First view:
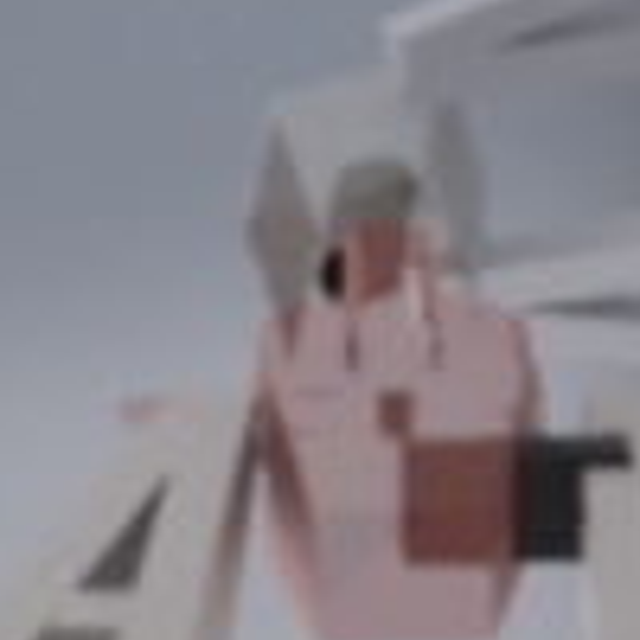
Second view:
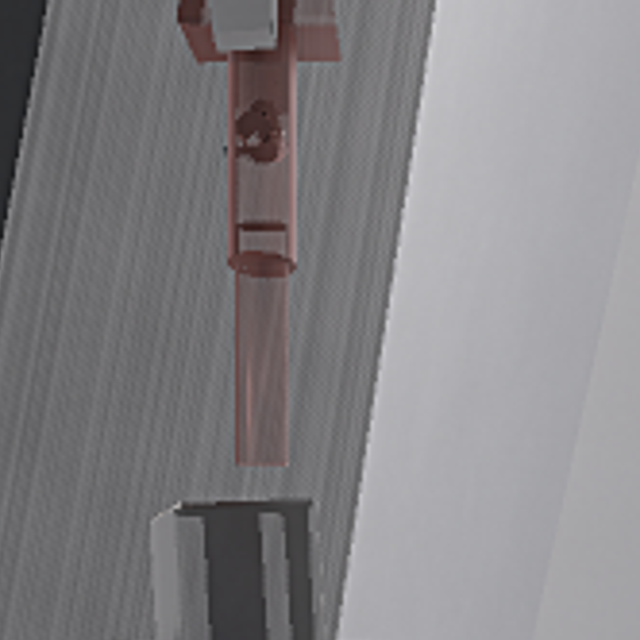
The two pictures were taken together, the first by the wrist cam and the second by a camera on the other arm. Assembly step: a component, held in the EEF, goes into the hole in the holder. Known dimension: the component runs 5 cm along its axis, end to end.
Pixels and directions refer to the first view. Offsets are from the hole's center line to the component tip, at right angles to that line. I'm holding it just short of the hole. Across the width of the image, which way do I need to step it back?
To the left.

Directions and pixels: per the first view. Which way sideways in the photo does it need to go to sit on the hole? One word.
left

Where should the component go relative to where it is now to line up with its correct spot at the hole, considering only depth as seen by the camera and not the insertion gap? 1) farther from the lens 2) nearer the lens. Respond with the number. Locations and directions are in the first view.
1

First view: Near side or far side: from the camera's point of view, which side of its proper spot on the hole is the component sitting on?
Near side

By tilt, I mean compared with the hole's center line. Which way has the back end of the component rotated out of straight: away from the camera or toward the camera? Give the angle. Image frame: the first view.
Toward the camera, 4°

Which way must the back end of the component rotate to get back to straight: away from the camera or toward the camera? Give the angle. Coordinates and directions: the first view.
Away from the camera, 4°

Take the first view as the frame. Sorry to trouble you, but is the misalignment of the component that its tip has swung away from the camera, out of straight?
Yes

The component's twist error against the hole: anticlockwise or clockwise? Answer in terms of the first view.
The twist error is clockwise.

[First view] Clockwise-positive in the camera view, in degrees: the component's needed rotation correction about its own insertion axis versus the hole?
-17°

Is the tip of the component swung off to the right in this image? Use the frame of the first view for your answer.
No.

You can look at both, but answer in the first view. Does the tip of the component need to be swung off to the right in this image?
Yes.

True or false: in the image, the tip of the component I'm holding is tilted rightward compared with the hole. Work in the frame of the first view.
False
